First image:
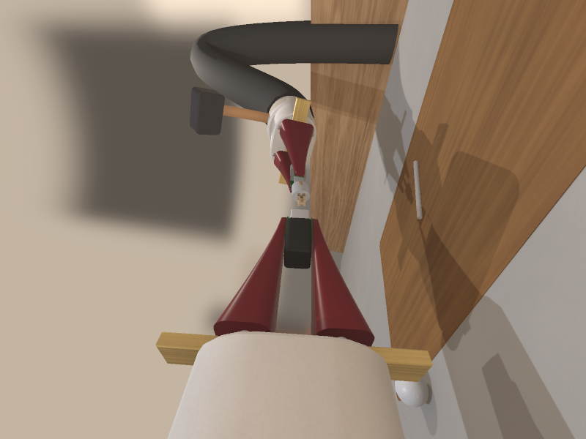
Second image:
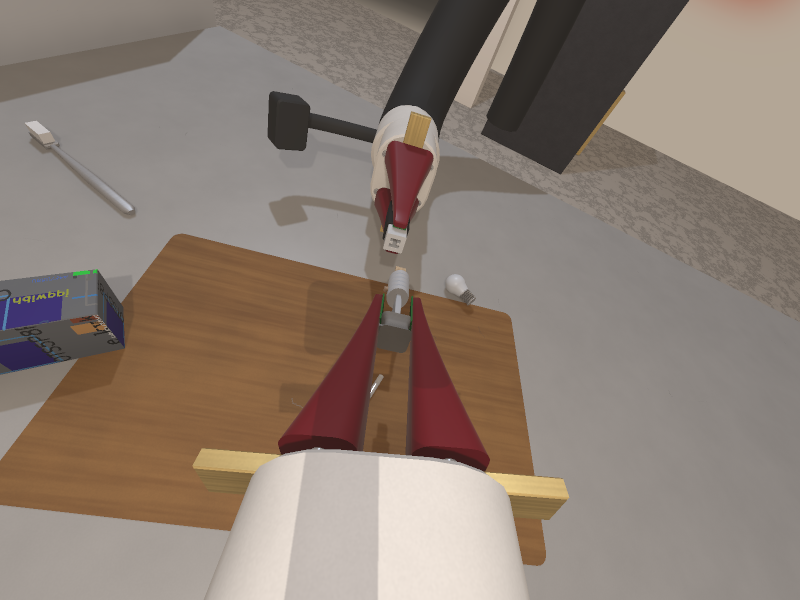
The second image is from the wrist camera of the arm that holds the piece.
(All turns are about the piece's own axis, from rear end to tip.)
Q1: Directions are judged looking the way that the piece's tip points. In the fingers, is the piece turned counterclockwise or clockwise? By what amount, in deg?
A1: Clockwise, 11°
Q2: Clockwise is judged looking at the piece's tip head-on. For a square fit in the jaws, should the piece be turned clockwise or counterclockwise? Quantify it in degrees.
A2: Clockwise, 11°
